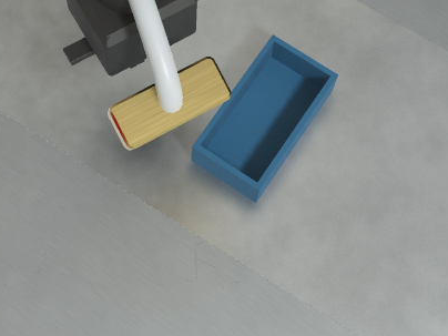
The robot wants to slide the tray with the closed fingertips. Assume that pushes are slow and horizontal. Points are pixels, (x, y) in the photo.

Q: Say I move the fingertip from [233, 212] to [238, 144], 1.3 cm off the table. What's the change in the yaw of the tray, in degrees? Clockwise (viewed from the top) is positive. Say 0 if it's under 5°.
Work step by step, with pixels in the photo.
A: In the photo, it goes mostly up.
The center of mass is at [264, 119].
The push's line passes left of the center of mass.
Pushing up, left of the center of mass, turns it clockwise.
Answer: 9
